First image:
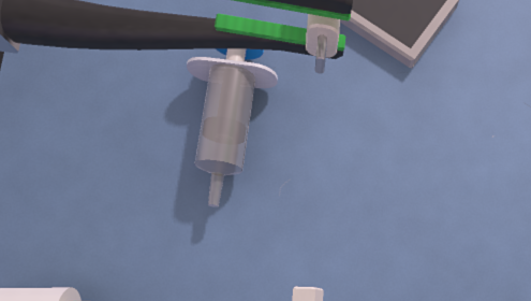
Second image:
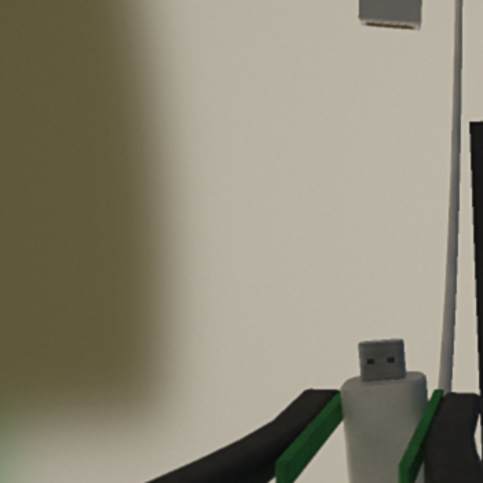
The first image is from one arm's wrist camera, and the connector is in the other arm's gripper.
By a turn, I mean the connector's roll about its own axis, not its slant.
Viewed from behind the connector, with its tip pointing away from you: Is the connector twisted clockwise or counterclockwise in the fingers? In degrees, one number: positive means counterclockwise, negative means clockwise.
0
